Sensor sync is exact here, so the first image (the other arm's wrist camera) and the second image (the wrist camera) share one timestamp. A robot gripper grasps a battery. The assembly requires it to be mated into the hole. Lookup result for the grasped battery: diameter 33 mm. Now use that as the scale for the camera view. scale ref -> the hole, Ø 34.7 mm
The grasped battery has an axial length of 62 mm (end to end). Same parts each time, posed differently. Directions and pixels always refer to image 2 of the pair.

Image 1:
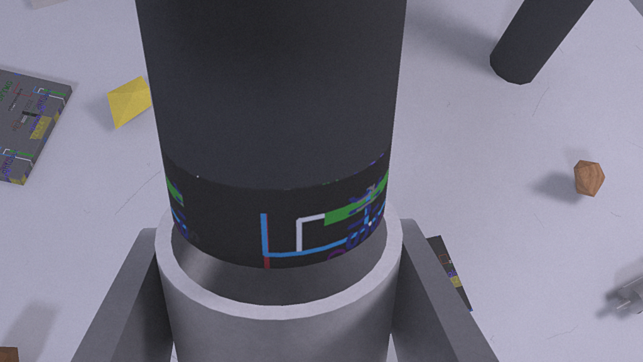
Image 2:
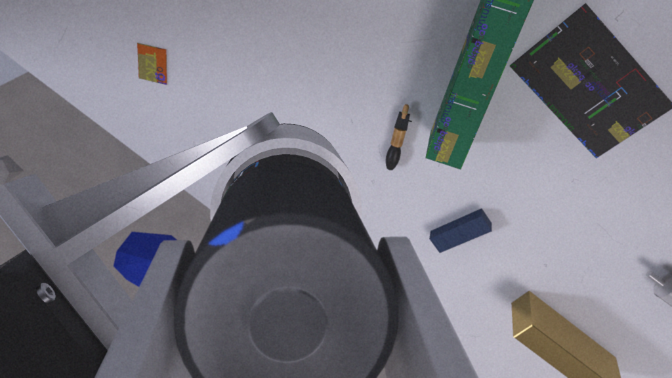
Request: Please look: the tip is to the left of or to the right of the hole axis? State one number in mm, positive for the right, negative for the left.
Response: 0.0
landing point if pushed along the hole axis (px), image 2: (287,213)
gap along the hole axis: 5.7 mm

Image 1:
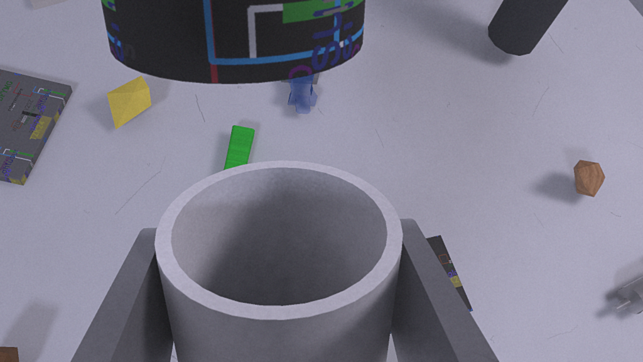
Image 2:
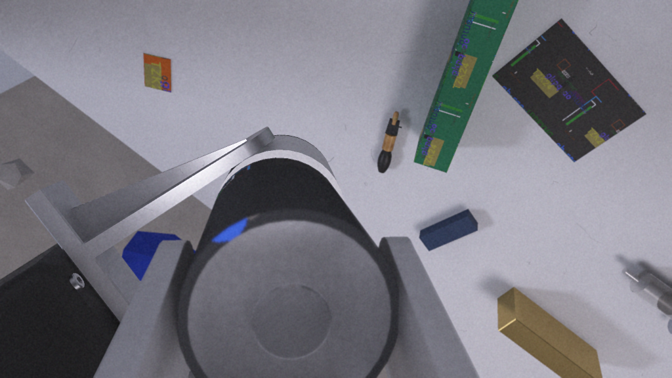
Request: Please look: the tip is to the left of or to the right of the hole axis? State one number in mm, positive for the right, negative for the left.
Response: -0.3
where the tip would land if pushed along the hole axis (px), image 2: (279,197)
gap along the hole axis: 30.1 mm
